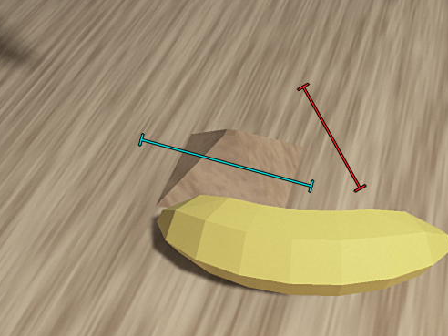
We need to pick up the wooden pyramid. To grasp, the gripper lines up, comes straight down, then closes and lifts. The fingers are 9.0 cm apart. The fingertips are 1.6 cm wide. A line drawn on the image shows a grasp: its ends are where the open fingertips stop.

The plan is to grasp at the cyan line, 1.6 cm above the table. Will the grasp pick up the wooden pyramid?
No.
